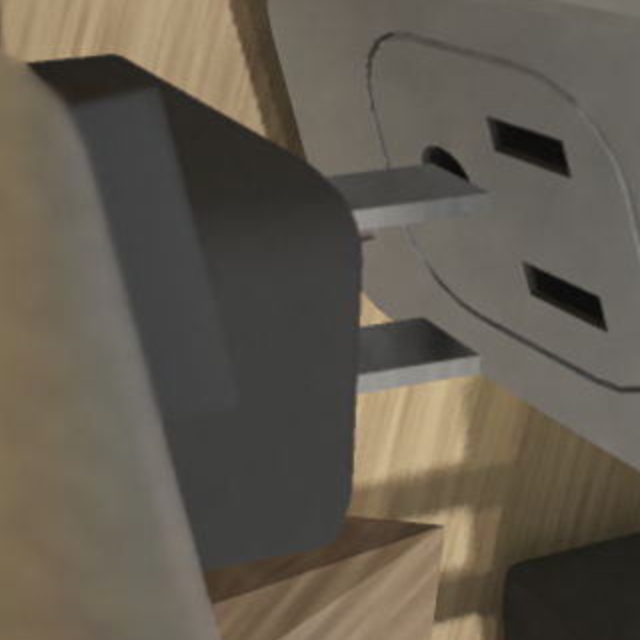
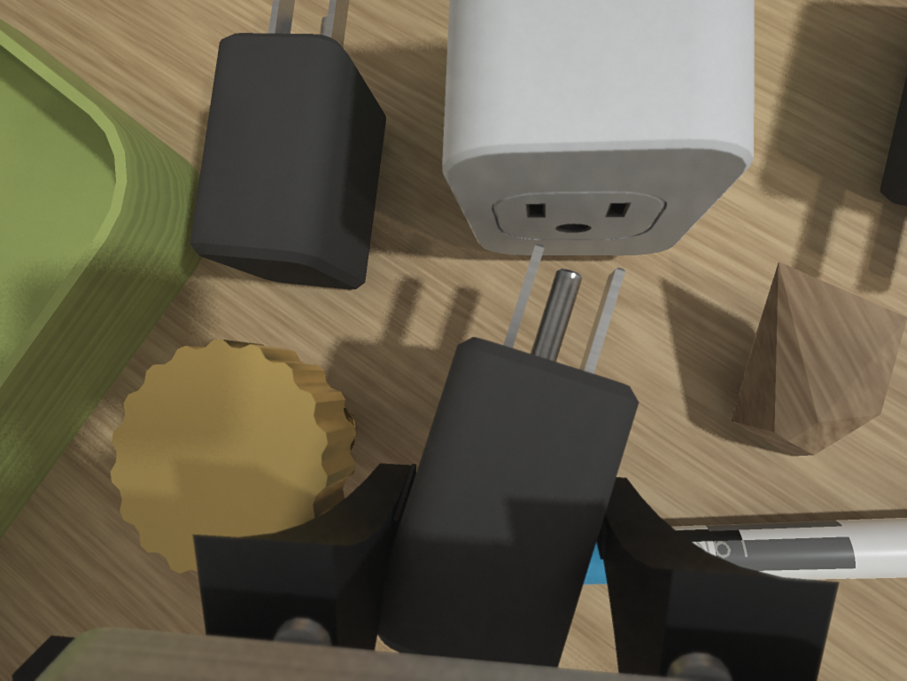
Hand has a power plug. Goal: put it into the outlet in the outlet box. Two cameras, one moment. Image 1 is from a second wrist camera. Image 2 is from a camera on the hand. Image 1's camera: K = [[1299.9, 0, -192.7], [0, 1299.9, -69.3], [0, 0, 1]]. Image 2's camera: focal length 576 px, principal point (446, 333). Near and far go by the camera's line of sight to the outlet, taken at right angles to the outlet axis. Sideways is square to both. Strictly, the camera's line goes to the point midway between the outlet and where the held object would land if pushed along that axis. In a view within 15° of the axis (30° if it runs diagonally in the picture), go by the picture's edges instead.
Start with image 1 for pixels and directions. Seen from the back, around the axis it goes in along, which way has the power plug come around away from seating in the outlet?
Clockwise
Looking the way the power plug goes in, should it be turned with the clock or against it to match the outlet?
Against it
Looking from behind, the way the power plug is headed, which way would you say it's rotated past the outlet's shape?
Clockwise.
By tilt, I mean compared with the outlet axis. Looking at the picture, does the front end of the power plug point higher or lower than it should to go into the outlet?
lower
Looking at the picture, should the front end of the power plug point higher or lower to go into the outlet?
higher
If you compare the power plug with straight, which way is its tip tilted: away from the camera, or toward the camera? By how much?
Away from the camera, 9 degrees
